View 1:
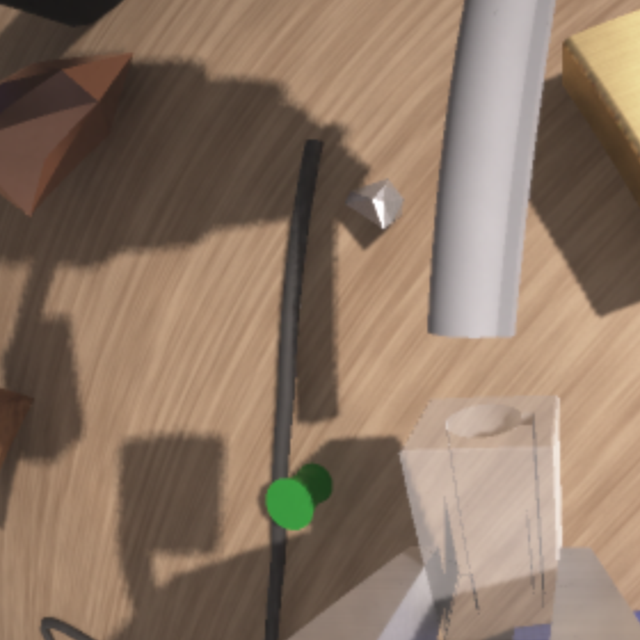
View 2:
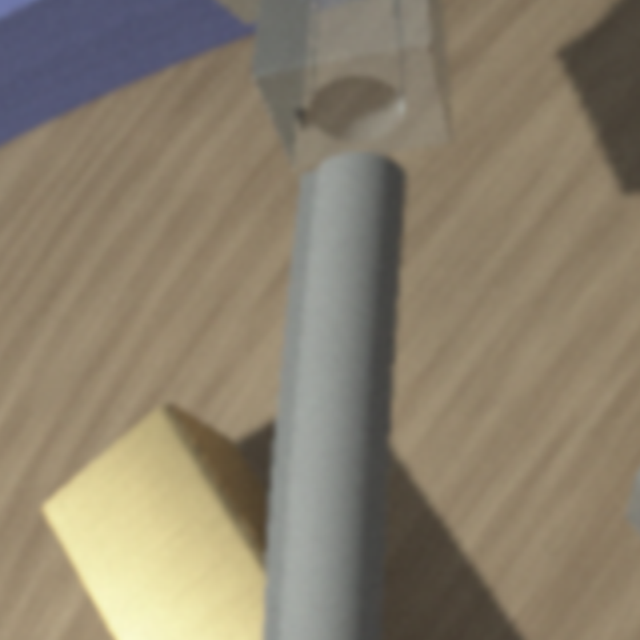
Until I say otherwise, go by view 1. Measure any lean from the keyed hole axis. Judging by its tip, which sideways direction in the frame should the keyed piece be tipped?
Right

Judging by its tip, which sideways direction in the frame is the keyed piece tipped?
Left

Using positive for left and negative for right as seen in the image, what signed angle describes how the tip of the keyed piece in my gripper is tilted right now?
9°

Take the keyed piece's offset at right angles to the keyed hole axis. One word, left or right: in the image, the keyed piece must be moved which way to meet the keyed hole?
right

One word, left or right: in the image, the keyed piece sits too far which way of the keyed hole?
left

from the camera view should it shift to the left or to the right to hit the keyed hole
to the right

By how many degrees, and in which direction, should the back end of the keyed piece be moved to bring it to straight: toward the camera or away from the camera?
8°, toward the camera

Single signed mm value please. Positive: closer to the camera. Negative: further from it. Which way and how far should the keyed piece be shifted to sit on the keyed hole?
-1.7

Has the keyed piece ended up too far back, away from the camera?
No

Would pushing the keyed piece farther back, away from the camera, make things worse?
No
